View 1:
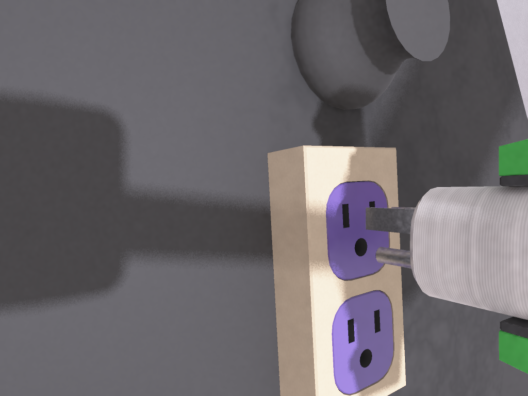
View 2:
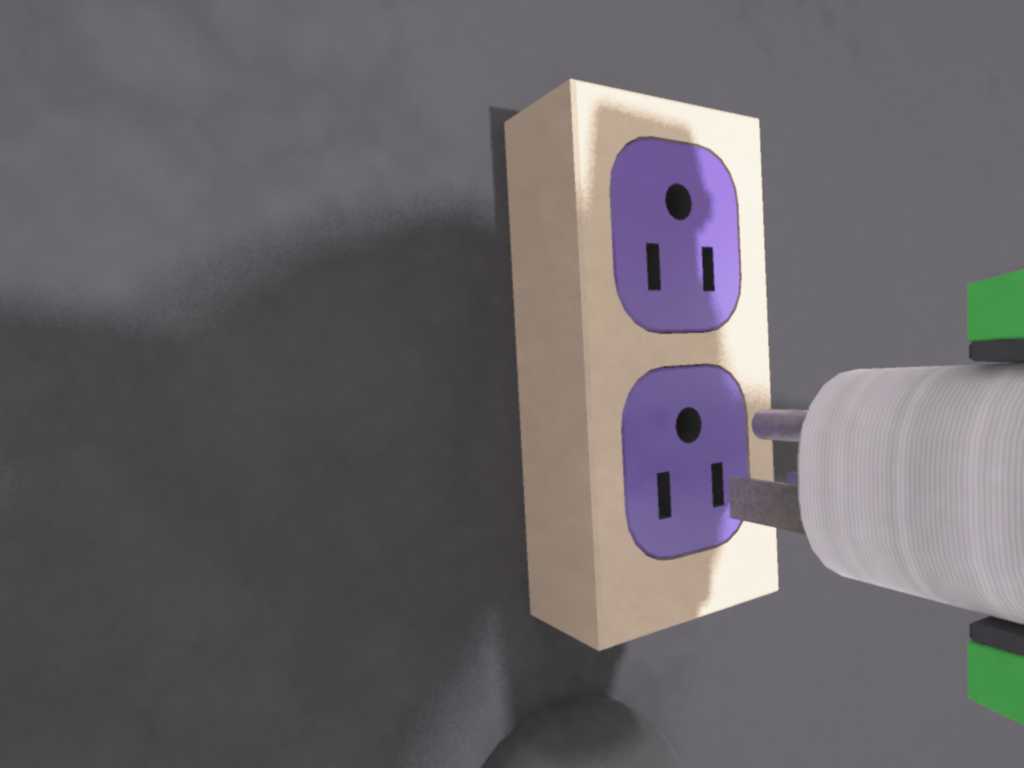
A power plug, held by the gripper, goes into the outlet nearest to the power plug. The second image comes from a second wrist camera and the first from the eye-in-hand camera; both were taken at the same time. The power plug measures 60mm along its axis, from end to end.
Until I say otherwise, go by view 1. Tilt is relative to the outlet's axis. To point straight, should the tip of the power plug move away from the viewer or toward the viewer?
away
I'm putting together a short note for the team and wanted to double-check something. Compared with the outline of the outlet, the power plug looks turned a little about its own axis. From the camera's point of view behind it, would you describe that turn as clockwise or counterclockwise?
Clockwise
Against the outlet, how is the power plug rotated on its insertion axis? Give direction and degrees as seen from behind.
Clockwise 3.6°
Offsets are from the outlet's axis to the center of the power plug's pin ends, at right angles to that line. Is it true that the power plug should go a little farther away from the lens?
Yes
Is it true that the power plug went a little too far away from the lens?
No
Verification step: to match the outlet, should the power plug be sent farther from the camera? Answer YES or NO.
YES
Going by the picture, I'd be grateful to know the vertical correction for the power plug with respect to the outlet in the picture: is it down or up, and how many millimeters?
Up, 1 mm
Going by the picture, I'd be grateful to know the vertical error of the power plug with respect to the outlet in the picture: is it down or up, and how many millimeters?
Down, 1 mm
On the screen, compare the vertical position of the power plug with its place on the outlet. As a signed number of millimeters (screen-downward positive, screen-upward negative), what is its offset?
+1 mm
